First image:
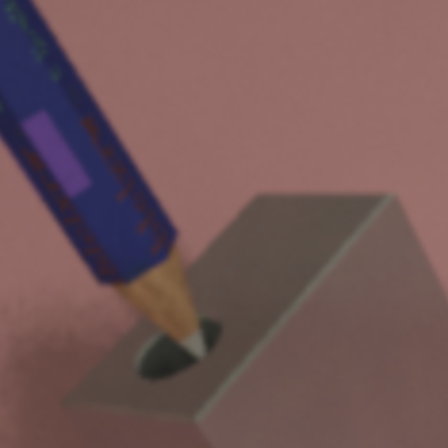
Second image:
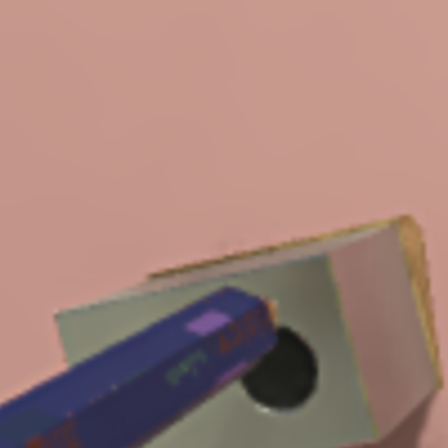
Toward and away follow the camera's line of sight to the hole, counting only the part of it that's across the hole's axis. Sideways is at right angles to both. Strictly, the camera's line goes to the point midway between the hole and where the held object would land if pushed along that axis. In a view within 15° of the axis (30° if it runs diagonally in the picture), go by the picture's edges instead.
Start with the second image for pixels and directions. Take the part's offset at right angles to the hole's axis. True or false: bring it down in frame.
True
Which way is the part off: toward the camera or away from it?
Toward the camera, 5 mm.
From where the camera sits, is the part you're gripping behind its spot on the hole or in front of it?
In front
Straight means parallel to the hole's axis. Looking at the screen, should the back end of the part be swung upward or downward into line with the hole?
upward
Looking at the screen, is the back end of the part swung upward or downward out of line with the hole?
downward
